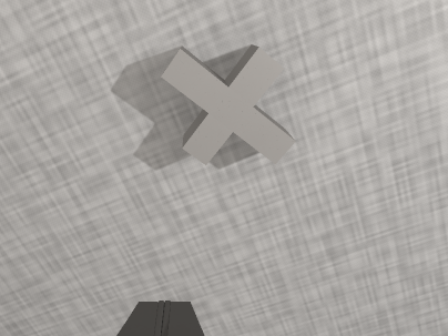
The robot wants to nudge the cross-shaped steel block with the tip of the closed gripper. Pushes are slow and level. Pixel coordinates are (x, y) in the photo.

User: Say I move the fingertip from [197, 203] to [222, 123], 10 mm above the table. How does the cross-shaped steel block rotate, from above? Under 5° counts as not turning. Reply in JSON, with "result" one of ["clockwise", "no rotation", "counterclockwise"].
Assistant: {"result": "clockwise"}
